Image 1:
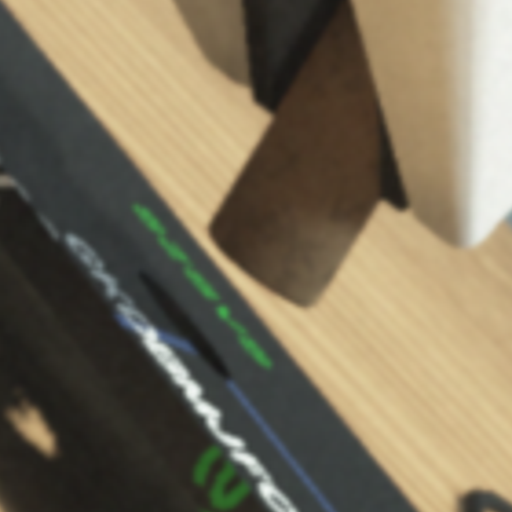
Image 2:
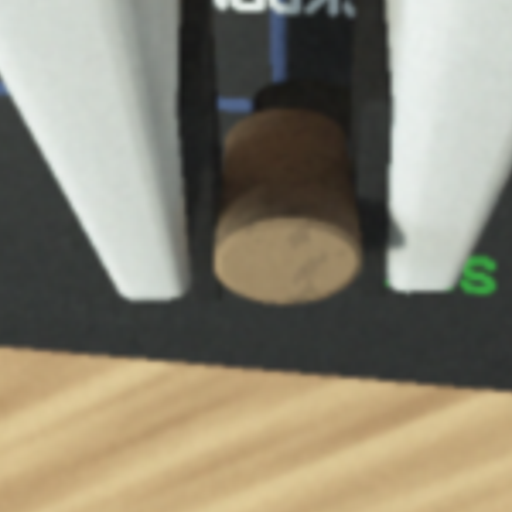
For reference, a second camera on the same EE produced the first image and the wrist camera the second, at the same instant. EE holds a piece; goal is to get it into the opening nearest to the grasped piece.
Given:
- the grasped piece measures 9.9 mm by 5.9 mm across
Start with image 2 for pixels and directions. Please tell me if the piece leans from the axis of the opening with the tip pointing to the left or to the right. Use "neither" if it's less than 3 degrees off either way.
Left
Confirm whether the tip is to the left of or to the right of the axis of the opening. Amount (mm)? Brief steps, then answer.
Tip at (286, 142), opening at (310, 111)
Gap along the axis ≈ 6.3 mm
Pushed straight in, it lands at (298, 107)
Its miss has a component of 12.2 px to the left
Scale that way ≈ 11.83 px/mm
Offset = 12.2 / 11.83 = 1.0 mm
Answer: 1.0 mm left
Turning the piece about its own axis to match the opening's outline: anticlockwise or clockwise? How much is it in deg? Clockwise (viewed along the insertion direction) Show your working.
Across its tip, its midline runs from (231, 143) to (340, 140)
Matched to the opening, that would run from (231, 141) to (340, 142)
So it's rolled about 2° anticlockwise
Answer: 2 degrees clockwise
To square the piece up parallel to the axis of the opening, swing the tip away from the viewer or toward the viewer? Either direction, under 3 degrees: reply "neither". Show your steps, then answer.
If it were straight, the piece would be seen about 30° from end-on
It's seen about 15° from end-on
Its back end leans 30 - 15 = 15° toward the viewer, so its tip points away from the viewer
Answer: Toward
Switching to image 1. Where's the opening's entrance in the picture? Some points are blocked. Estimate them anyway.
(185, 325)
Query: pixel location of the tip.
(258, 270)
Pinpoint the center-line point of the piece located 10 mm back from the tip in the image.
(333, 146)
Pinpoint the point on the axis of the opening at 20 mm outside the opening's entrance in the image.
(395, 121)
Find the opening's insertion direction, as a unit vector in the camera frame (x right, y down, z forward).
[-0.72, 0.69, -0.09]
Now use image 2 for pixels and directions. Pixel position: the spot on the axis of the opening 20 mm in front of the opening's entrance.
(267, 232)
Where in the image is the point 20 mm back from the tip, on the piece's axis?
(287, 215)
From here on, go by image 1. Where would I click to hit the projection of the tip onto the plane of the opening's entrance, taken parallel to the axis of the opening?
(191, 335)
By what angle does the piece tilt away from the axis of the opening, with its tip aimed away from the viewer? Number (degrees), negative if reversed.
9
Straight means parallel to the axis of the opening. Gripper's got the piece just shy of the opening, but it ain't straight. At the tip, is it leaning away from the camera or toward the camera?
Away
